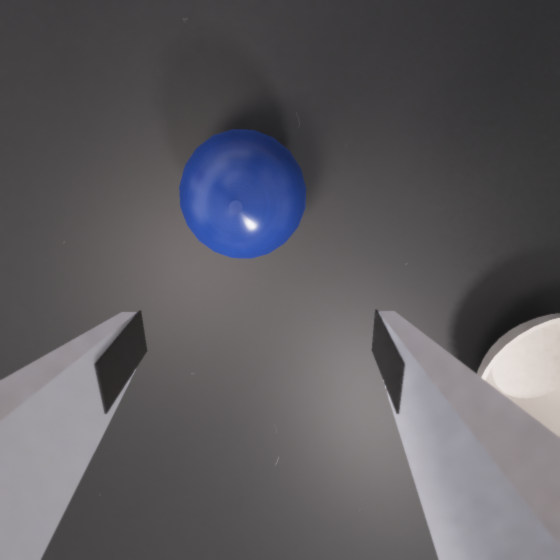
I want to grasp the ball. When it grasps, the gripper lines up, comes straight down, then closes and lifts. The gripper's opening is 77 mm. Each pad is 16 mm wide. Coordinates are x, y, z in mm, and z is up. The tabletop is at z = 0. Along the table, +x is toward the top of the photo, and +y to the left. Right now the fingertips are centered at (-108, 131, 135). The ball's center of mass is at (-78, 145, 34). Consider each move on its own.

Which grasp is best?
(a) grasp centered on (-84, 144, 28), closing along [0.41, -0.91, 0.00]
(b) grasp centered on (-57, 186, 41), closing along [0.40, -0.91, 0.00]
(a)

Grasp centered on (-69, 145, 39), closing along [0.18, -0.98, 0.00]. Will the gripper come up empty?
No.

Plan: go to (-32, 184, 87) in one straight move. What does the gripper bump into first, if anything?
Nothing
